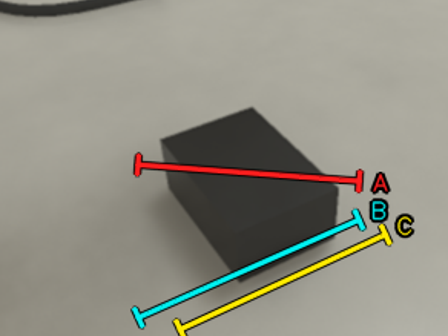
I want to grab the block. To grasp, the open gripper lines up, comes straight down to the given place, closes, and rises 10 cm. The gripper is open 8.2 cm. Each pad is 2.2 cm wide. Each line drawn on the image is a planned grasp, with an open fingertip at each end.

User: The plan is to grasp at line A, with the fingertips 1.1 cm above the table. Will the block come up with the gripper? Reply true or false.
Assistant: true
